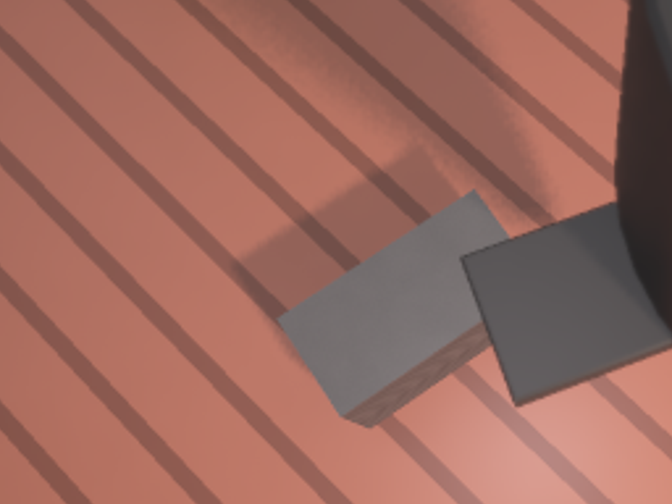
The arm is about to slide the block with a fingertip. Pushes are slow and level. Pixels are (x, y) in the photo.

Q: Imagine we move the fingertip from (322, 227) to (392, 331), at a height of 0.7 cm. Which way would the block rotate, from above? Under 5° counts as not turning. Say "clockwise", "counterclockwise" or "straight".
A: counterclockwise
